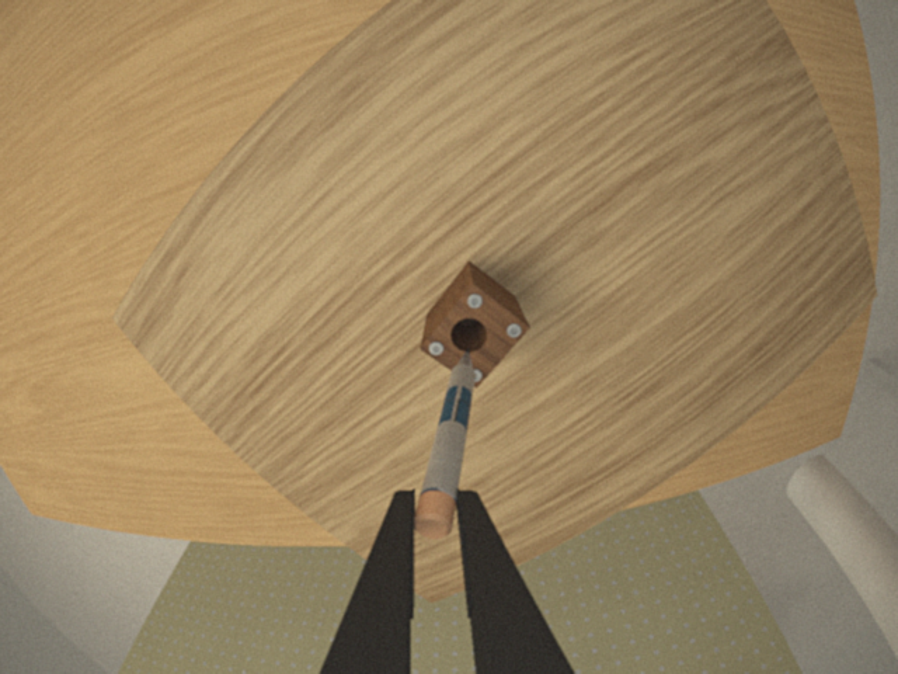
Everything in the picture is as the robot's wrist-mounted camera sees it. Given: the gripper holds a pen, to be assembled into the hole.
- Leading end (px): x=468, y=349
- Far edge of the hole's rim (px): x=470, y=352
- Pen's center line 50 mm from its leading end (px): x=455, y=411
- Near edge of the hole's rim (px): x=467, y=318
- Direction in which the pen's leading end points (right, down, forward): [0.13, -0.41, 0.90]
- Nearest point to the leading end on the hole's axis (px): x=469, y=336
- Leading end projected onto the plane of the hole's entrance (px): x=468, y=348
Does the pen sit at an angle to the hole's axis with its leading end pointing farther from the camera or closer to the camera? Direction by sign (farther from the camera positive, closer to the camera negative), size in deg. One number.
-2
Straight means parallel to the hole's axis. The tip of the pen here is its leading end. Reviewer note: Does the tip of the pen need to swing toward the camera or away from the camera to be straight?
The tip needs to swing 2° away from the camera.
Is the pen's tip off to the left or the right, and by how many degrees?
The right, 7°
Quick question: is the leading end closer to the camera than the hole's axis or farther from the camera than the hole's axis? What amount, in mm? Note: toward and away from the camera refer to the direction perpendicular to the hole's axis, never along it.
Farther, 6 mm
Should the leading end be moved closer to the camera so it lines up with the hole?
Yes
